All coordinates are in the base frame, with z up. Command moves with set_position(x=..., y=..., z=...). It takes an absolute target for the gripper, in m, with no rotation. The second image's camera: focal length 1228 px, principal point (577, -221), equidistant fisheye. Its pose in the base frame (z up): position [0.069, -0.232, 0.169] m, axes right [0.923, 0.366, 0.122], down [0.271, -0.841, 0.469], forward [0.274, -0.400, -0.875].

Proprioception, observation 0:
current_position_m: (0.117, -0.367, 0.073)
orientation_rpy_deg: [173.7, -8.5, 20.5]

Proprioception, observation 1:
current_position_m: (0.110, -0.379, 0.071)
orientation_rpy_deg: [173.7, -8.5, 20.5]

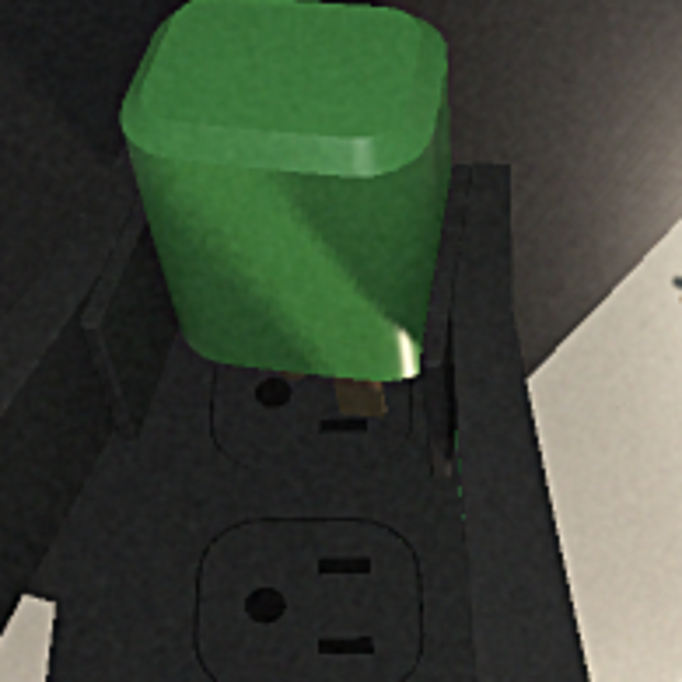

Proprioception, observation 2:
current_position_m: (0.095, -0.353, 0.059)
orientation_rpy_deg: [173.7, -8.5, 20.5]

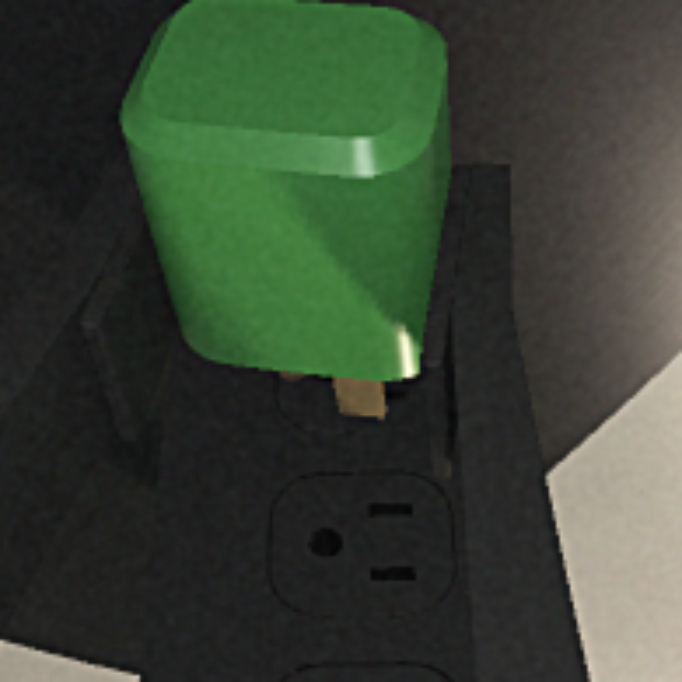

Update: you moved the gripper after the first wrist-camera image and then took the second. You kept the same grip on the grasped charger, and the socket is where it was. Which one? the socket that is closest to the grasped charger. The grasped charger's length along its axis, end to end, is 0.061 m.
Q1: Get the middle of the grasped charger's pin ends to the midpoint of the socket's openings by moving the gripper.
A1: set_position(x=0.109, y=-0.395, z=0.065)
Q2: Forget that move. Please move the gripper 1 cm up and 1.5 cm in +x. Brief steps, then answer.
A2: Now at (0.095, -0.353, 0.059)
Move by (0.015, 0.000, 0.010)
x: 0.095 + 0.015 = 0.110
y: -0.353 + 0.000 = -0.353
z: 0.059 + 0.010 = 0.069
Answer: set_position(x=0.110, y=-0.353, z=0.069)
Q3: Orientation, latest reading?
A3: [173.7, -8.5, 20.5]
